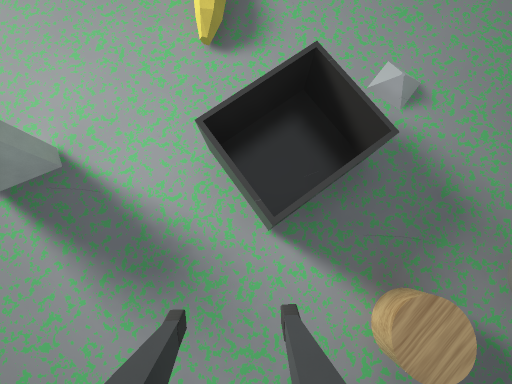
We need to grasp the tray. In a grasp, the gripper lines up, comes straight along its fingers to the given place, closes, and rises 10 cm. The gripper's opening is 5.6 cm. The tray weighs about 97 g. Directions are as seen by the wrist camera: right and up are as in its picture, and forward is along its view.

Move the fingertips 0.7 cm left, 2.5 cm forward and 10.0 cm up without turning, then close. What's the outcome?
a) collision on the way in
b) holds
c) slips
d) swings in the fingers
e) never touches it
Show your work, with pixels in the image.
Open fingertips: (185, 155) and (266, 152)
Their height above the table: 5.0 cm
Way in: clear.
The fingers overlap it by 0.7 cm from their tips.
Width at the pads: 1.3 cm
Once gripped, the pads press on it head-on.
Weight: about 97 g
Center of mass: (290, 144)
The pads can hold that.
Answer: b
